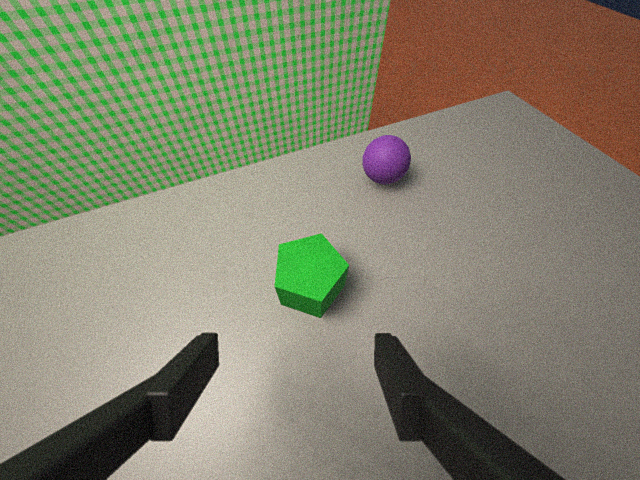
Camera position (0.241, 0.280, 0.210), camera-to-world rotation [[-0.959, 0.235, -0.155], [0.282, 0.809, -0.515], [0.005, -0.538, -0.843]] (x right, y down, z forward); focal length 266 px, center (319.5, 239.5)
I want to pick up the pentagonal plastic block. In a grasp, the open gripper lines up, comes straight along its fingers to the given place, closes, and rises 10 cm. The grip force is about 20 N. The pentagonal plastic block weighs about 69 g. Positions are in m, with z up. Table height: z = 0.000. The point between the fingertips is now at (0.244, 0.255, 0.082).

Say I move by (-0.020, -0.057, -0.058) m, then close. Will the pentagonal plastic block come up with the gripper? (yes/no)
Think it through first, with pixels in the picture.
Open fingertips: (264, 279) and (356, 279)
Their height above the table: 0.024 m
Way in: clear.
The fingers overlap it by 0.025 m from their tips.
Width at the pads: 0.051 m
Once gripped, the pads press on it about 20° from head-on.
Weight: about 69 g
Center of mass: (309, 275)
The pads can hold that.
Answer: yes
